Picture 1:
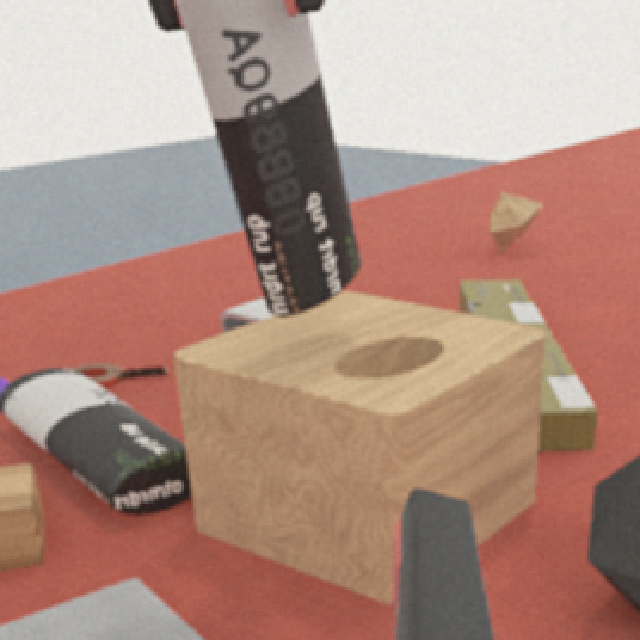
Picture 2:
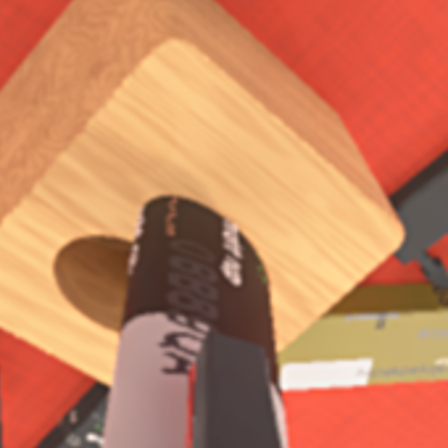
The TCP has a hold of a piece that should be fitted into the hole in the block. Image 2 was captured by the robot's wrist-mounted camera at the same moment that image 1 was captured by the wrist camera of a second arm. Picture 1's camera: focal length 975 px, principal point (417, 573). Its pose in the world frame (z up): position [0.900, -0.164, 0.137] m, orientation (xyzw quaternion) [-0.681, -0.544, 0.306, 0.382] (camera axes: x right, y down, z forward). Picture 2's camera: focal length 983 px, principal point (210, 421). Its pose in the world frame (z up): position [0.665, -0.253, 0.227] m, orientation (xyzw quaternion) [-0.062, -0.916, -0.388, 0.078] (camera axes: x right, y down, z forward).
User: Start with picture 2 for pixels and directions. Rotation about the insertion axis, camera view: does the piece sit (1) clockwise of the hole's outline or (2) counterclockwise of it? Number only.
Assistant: 1

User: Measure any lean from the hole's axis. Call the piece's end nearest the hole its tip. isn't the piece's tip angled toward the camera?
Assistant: no

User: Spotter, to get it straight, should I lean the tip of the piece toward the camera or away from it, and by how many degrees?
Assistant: Toward the camera, 13°

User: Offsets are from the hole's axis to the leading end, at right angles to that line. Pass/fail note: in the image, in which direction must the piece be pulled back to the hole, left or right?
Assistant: Left

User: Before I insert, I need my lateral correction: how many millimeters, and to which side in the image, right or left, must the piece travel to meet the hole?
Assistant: 17.8 mm, left

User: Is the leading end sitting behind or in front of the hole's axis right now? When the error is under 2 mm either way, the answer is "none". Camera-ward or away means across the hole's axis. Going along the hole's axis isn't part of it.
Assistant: In front

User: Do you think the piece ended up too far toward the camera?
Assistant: Yes

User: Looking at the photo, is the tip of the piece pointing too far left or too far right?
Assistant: It's pointing too far right.

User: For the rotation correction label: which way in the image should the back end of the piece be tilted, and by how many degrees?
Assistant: Right, 9°
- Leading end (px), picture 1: (316, 288)
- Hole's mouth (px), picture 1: (390, 356)
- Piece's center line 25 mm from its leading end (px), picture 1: (292, 195)
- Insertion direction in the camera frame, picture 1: [0.00, 0.85, 0.52]
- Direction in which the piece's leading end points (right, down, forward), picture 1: [0.16, 0.71, 0.69]
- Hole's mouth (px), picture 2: (126, 289)
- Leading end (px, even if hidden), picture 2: (204, 256)
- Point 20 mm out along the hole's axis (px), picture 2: (139, 347)
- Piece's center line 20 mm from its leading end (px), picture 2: (204, 302)
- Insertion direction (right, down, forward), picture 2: [-0.19, -0.70, 0.69]
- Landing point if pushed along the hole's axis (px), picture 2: (192, 215)
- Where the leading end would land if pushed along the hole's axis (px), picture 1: (319, 342)

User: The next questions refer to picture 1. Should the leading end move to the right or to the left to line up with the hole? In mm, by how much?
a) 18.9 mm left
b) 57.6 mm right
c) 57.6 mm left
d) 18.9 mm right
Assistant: d
